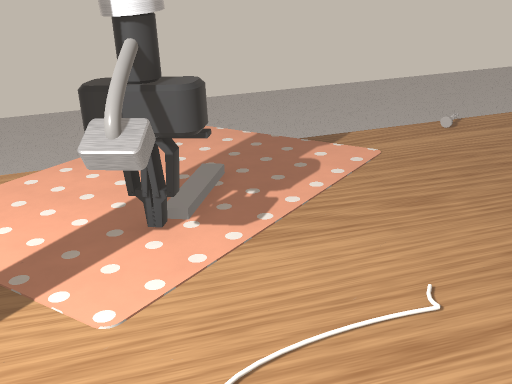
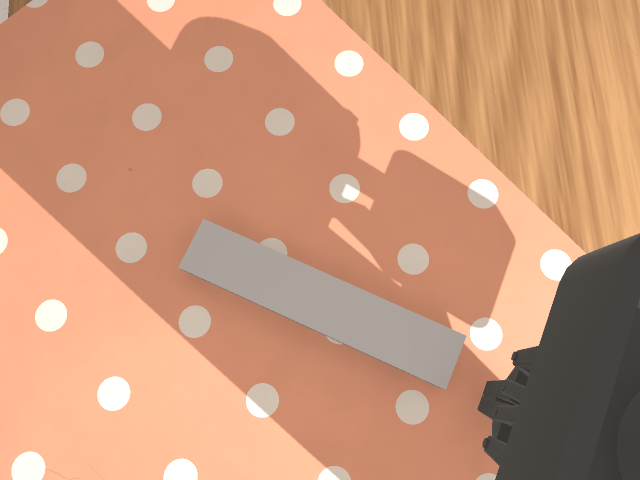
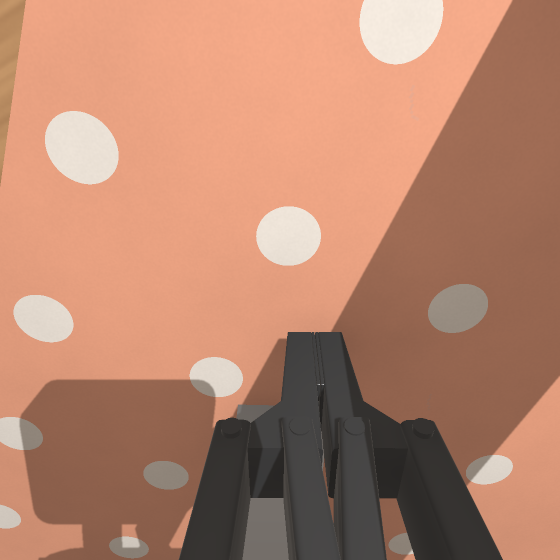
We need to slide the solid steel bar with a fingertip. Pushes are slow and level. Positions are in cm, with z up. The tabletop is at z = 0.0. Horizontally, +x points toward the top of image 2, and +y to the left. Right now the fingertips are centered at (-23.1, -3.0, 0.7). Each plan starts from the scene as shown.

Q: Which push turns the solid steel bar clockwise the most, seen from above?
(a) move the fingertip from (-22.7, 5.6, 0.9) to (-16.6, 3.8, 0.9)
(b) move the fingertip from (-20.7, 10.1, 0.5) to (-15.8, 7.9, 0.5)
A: (b)

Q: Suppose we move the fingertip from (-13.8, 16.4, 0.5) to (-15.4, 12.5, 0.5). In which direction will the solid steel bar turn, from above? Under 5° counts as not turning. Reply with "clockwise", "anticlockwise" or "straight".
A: straight

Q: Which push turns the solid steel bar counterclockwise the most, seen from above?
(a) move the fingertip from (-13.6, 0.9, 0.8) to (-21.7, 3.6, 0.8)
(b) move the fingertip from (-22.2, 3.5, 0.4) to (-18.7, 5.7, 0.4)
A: (b)

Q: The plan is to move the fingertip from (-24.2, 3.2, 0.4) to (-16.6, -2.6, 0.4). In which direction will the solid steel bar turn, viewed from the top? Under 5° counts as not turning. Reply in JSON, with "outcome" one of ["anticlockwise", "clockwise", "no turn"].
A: {"outcome": "anticlockwise"}

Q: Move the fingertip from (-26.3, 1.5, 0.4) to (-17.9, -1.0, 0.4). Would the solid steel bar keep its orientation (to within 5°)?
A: No
